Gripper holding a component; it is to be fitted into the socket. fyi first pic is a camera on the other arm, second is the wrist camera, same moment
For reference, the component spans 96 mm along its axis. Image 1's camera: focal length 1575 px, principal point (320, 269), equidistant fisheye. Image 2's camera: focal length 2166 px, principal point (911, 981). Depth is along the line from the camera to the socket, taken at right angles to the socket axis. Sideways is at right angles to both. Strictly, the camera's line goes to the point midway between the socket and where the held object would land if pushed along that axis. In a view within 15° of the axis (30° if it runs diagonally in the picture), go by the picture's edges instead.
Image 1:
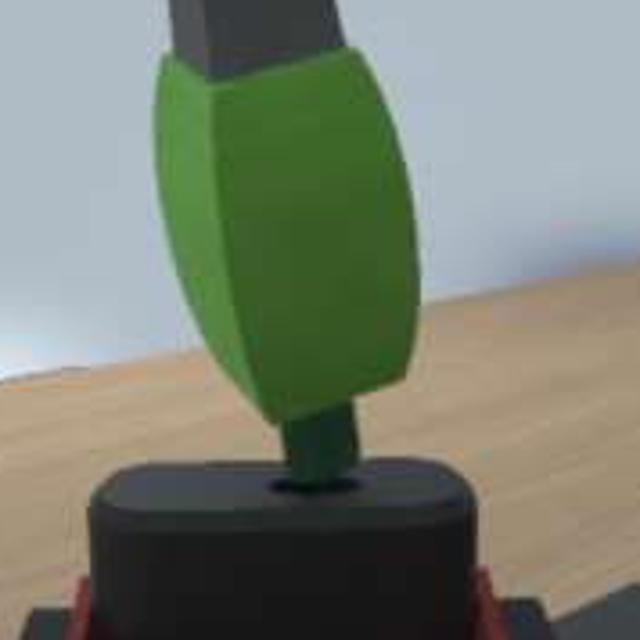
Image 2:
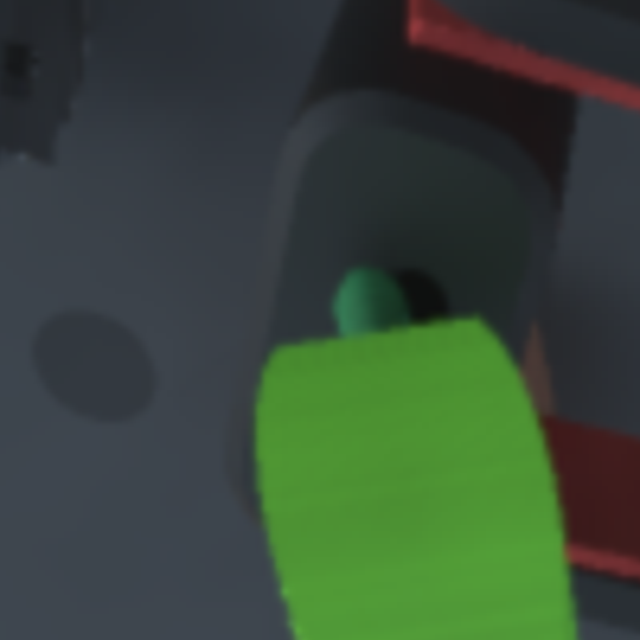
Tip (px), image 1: (325, 466)
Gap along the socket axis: 1.1 mm
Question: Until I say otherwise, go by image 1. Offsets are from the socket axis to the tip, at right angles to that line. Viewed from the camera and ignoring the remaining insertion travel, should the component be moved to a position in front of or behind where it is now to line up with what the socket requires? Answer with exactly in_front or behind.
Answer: in_front
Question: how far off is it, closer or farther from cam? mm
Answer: farther, 2.5 mm
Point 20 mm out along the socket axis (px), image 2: (366, 476)
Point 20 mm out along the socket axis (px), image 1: (310, 277)
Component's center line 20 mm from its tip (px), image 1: (295, 282)
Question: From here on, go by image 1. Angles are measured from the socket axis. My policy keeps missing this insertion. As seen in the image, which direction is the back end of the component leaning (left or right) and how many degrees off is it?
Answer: Left, 7 degrees
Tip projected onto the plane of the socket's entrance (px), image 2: (374, 303)
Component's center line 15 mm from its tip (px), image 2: (402, 458)
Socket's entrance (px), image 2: (405, 328)
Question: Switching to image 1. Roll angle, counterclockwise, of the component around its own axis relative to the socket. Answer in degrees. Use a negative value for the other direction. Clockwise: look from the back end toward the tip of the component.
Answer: +21
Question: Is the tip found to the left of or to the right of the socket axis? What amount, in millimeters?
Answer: Right, 1.0 mm
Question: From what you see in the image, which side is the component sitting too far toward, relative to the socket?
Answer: The right
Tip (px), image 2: (372, 310)
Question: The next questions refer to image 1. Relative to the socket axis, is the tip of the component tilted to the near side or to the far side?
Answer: Far side
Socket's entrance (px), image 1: (314, 485)
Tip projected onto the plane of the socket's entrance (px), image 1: (325, 477)
